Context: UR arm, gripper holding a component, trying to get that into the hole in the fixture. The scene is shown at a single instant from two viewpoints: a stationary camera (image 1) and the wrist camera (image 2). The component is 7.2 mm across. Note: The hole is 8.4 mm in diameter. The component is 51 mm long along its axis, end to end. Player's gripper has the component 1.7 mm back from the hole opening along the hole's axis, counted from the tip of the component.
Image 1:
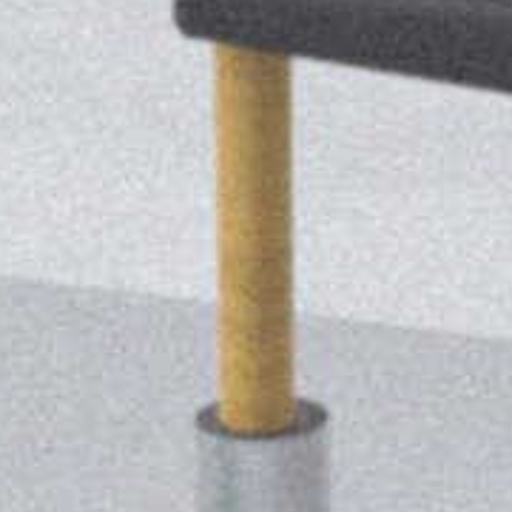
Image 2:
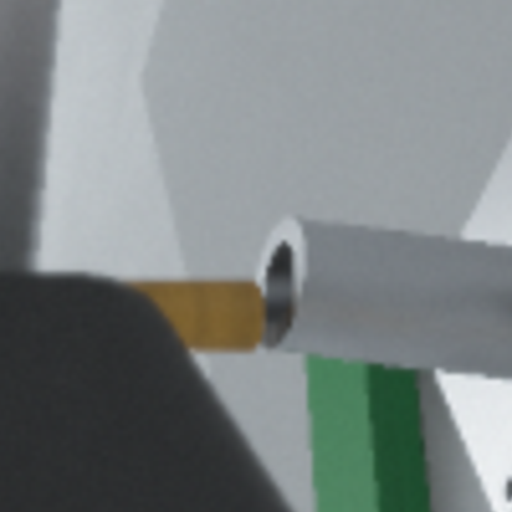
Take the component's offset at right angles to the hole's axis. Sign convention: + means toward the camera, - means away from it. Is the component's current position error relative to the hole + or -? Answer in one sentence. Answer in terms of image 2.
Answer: The error is -.
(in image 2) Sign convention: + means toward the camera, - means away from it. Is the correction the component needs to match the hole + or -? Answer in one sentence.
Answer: The correction is +.
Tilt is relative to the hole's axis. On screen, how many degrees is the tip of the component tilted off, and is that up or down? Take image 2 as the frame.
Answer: 7°, up
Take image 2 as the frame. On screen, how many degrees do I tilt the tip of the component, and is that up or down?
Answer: 7°, down
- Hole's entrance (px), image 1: (261, 417)
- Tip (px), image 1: (257, 413)
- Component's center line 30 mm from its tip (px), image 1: (253, 117)
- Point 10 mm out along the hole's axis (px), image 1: (258, 318)
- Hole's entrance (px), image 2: (278, 283)
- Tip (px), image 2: (251, 315)
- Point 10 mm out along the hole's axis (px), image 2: (175, 270)
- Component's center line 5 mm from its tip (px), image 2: (200, 315)
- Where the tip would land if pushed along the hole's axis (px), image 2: (269, 318)
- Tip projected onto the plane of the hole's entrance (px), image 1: (257, 430)
